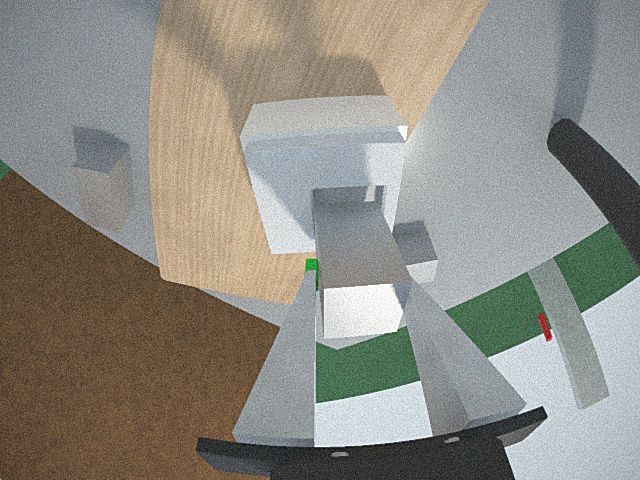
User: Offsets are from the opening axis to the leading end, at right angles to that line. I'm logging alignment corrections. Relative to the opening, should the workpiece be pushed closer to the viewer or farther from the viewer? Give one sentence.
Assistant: It should be pushed closer to the viewer.
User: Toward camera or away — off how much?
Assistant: 7.6 mm away from the camera.
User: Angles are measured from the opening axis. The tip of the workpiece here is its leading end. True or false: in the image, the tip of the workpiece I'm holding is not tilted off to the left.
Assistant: False
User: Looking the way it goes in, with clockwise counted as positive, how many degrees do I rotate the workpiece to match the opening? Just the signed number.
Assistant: -3
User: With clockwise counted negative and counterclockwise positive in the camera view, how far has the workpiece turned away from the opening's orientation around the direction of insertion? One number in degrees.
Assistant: -3°
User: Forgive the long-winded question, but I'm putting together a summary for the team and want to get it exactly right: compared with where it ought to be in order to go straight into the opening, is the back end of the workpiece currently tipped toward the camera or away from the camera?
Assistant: Toward
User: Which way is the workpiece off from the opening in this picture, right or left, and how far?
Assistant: Left, 4.1 mm
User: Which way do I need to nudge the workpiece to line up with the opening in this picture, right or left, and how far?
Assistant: Right, 4.1 mm
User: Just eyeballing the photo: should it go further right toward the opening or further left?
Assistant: It should go further right.
